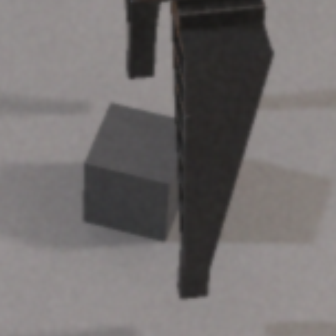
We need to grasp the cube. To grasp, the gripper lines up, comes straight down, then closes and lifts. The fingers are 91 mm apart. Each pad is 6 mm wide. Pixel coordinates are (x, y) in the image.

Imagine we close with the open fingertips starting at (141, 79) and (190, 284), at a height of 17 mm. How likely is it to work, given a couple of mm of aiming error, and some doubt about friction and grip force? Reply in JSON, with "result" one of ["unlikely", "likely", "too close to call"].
{"result": "too close to call"}
